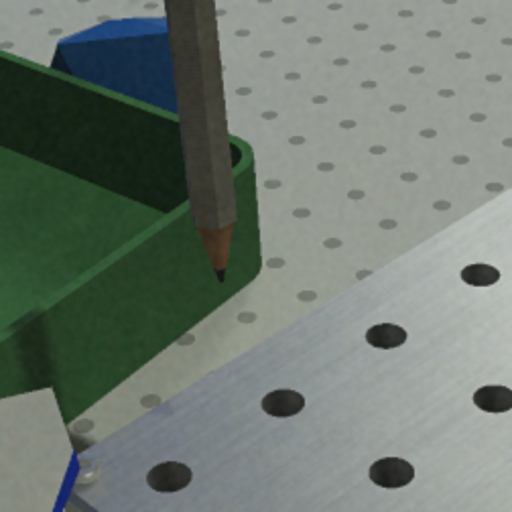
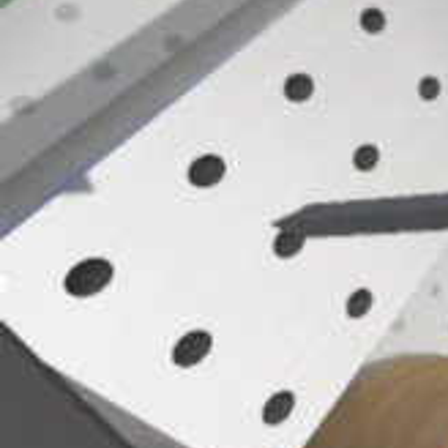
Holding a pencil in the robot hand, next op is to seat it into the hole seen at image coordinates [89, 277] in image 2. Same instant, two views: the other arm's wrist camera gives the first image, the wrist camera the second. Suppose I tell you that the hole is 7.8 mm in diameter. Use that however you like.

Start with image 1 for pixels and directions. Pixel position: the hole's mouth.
x=169, y=476

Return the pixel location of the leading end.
x=221, y=281

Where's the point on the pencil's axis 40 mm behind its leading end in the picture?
x=192, y=31

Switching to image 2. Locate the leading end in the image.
x=271, y=224

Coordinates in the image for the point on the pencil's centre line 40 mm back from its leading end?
x=420, y=213

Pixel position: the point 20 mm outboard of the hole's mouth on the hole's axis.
x=155, y=278

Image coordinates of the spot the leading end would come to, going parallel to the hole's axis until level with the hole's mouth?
x=161, y=225

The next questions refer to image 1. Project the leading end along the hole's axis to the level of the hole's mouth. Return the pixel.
x=237, y=443

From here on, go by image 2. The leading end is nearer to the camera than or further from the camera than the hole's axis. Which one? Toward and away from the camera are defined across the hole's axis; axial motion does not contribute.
further

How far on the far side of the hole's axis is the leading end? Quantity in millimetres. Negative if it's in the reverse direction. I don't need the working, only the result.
9.4

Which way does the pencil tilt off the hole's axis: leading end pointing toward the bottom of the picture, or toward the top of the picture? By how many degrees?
down, 2°

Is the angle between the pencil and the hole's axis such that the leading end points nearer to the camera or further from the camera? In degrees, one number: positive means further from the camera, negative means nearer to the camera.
1

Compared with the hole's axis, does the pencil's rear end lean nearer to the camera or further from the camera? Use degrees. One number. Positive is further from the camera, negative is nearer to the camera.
-1

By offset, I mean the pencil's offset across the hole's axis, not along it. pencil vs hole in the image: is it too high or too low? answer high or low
high

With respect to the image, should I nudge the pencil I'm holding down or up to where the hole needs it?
down
